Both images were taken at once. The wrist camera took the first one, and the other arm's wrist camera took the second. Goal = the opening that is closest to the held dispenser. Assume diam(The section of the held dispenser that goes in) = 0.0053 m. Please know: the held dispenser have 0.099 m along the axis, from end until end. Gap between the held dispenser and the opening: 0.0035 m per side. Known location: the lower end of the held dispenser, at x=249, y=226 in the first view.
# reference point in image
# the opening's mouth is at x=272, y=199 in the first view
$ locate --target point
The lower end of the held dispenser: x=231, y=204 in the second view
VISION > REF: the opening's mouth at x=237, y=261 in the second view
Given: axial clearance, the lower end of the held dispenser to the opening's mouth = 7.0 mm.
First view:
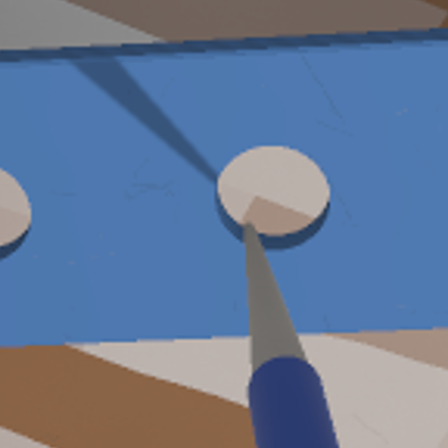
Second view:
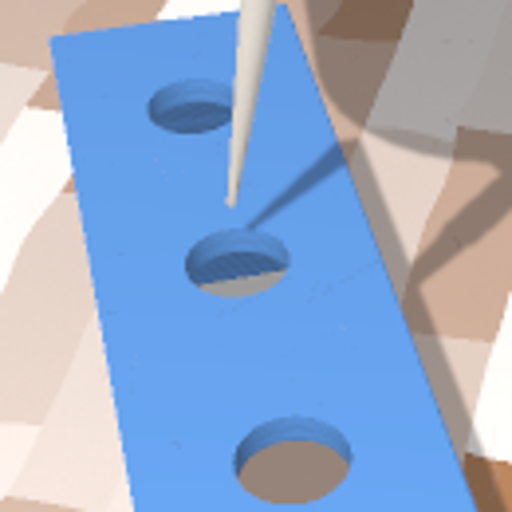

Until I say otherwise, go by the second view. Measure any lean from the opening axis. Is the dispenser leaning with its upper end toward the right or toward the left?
Its upper end is leaning toward the right.
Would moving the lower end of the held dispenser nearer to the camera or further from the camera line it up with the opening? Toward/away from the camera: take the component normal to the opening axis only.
nearer
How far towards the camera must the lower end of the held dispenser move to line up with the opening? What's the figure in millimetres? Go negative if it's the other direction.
2.2
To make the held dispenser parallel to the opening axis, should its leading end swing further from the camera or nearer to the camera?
nearer
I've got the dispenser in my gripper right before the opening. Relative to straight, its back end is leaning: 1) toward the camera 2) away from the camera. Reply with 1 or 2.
1
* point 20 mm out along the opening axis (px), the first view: x=264, y=287
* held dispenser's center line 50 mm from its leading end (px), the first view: x=287, y=404
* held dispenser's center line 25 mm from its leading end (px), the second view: x=254, y=34
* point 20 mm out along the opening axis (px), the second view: x=222, y=124
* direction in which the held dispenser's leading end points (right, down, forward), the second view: [-0.20, 0.66, 0.73]
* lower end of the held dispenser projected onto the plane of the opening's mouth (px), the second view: x=236, y=250
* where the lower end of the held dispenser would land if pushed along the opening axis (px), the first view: x=252, y=197
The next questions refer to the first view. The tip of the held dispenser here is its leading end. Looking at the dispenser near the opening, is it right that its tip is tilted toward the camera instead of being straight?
No
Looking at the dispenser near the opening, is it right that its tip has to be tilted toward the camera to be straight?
Yes
